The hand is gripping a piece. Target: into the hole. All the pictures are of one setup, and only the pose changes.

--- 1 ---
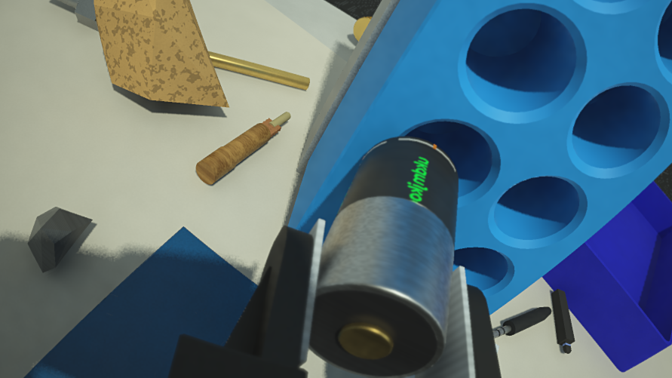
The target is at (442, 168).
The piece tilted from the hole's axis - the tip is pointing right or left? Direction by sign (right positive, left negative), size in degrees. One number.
6
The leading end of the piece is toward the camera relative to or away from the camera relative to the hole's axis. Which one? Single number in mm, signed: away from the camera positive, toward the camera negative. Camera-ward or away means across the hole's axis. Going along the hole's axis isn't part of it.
0.9
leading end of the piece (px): (408, 181)
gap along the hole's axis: 4.0 mm

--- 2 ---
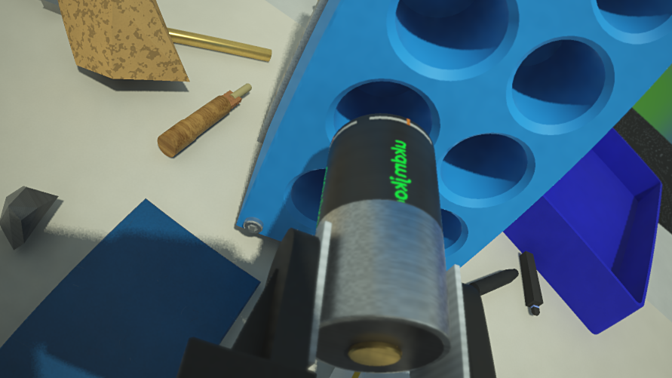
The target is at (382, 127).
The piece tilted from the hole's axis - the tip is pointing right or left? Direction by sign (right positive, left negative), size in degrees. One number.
0
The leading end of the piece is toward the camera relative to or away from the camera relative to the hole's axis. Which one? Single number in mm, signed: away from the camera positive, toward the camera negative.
0.0
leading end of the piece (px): (381, 155)
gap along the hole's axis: 10.9 mm

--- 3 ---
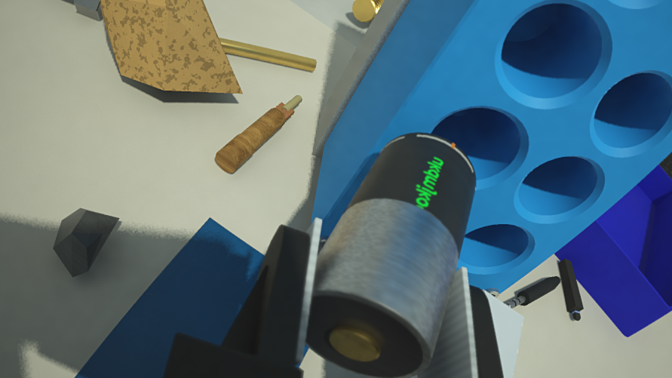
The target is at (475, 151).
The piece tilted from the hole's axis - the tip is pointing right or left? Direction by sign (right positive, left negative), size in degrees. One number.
14
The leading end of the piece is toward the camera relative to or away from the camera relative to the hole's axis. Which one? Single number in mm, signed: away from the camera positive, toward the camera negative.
-3.6
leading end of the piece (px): (425, 177)
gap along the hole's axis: 10.7 mm

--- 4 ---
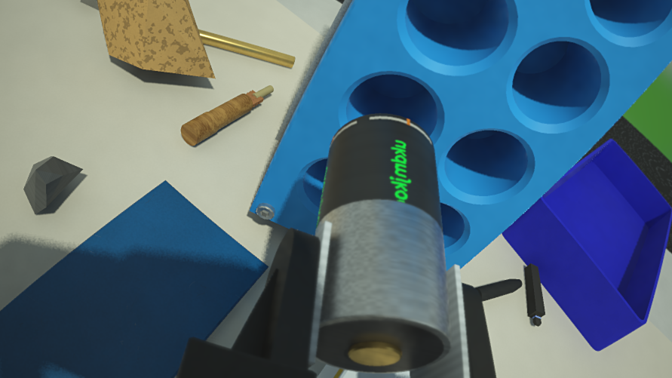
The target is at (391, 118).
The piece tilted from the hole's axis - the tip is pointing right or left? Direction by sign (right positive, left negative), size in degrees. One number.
-4
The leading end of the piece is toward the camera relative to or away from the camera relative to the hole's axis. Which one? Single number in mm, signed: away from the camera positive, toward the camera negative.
-2.1
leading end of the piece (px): (381, 155)
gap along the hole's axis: 19.9 mm
